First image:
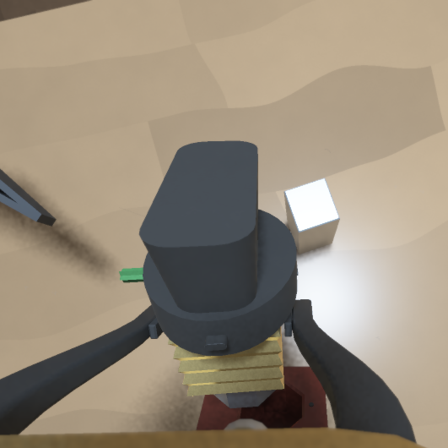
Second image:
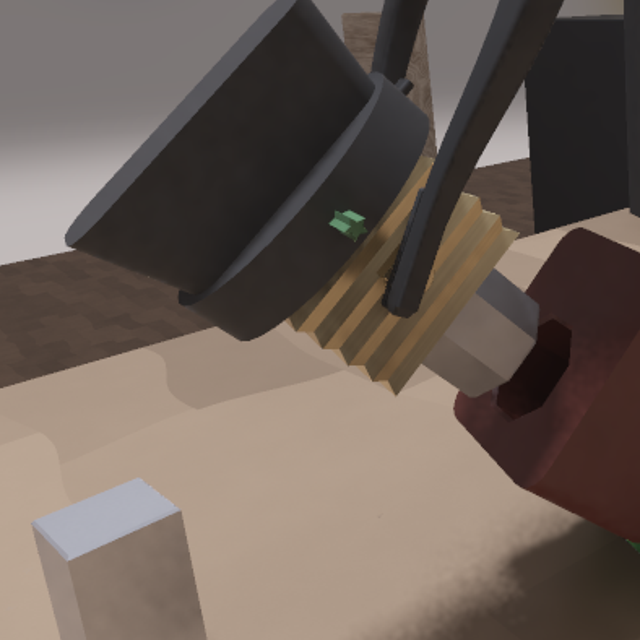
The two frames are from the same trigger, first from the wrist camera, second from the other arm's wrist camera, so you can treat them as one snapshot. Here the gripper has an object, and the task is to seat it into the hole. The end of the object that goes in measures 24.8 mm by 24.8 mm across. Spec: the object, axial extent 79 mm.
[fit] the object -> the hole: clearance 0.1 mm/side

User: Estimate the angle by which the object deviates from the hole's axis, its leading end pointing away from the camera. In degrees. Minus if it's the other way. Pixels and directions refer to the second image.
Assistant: +1
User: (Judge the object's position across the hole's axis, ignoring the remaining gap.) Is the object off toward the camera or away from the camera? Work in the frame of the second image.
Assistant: toward the camera
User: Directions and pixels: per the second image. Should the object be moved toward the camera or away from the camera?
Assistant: away from the camera
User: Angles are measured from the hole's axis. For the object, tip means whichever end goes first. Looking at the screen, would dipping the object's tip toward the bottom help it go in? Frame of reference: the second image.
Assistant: No
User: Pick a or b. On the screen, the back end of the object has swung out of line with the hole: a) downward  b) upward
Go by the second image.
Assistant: b
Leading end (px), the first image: (245,380)
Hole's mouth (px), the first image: (271,405)
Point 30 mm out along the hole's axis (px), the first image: (267,352)
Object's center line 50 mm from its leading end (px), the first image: (227,277)
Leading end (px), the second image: (498,346)
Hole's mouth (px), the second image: (530,366)
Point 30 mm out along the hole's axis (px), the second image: (433,307)
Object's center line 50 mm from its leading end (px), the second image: (320,211)
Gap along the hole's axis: 15.8 mm
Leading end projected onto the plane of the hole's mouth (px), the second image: (548,377)
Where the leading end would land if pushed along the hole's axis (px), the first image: (249,407)
